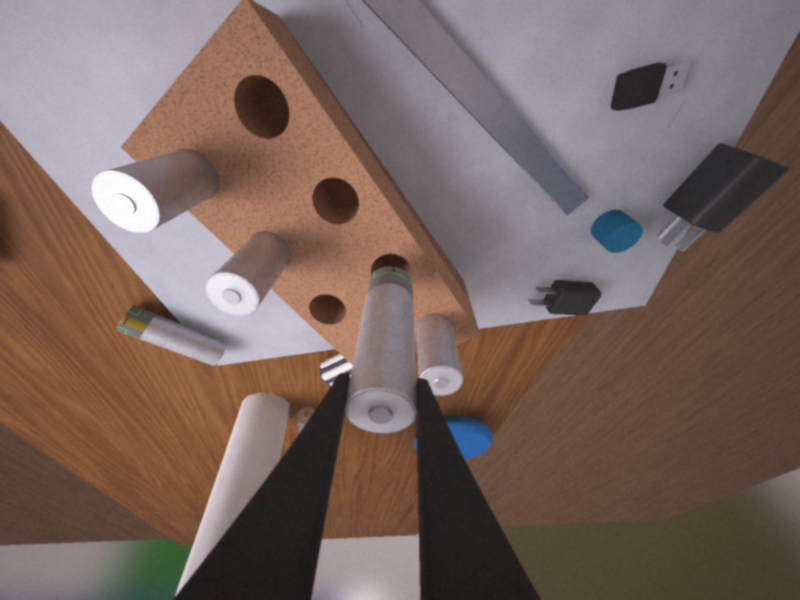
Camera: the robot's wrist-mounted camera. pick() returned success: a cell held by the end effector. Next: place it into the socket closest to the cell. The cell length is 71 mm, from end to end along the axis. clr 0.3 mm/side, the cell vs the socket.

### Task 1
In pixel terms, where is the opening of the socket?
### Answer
(391, 272)
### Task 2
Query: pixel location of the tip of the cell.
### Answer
(390, 285)
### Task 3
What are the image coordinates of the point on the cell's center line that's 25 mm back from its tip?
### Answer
(388, 317)
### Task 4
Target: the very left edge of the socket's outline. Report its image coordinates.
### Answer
(370, 270)
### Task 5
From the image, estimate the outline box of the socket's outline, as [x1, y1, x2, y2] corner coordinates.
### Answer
[370, 253, 411, 289]
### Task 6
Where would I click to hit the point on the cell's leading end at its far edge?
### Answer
(389, 303)
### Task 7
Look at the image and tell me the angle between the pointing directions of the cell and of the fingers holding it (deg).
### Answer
0
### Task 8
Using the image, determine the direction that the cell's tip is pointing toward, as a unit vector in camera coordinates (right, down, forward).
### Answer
[0.03, -0.56, 0.82]
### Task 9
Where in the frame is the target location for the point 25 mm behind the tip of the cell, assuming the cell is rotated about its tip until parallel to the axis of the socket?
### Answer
(388, 317)
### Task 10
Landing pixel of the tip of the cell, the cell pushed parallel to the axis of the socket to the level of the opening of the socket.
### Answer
(391, 268)
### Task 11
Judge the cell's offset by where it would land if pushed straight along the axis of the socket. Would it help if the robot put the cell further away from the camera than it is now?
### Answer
Yes
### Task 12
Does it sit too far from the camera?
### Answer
No.
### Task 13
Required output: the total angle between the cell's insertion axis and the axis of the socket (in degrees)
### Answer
0
